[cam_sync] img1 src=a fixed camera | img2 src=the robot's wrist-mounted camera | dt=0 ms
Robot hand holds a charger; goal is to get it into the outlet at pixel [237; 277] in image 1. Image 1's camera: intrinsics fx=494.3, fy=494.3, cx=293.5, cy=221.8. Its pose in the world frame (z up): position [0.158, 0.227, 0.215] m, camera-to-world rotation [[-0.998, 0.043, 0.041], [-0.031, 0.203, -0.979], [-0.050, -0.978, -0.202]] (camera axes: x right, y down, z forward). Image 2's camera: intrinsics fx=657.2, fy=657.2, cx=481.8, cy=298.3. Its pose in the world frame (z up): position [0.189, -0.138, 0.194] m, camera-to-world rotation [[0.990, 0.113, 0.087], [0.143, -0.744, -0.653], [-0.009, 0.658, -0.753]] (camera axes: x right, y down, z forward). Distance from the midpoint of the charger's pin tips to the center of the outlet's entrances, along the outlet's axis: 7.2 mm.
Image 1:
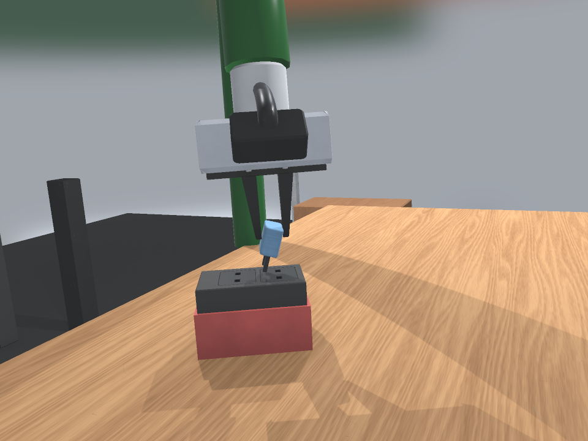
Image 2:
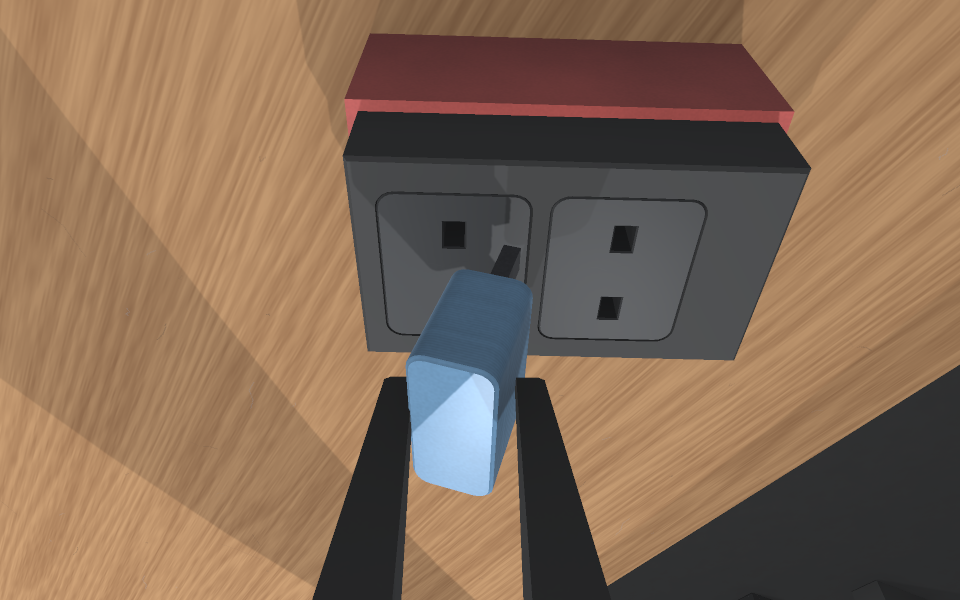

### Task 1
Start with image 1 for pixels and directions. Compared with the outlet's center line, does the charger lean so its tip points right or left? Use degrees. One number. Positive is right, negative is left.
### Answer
-16
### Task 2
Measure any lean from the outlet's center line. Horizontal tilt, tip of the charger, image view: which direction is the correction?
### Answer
Right
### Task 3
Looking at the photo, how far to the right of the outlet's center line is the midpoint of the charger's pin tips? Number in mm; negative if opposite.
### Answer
26.7
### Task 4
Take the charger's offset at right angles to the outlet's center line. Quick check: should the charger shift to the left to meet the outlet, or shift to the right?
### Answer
It should shift to the left.
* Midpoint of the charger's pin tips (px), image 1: (264, 268)
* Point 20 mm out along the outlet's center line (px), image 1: (235, 257)
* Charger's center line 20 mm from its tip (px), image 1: (268, 248)
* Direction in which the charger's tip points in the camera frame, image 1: [-0.23, 0.96, 0.17]
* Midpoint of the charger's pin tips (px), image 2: (509, 292)
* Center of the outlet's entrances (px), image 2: (616, 275)
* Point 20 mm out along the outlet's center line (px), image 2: (629, 331)
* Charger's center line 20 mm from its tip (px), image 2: (486, 349)
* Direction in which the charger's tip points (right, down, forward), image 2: [0.29, -0.63, 0.72]
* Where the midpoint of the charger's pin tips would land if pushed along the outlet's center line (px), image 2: (509, 273)
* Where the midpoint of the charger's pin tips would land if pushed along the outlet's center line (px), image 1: (264, 275)
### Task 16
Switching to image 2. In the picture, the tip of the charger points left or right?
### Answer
right
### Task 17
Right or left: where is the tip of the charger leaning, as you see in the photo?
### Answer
right
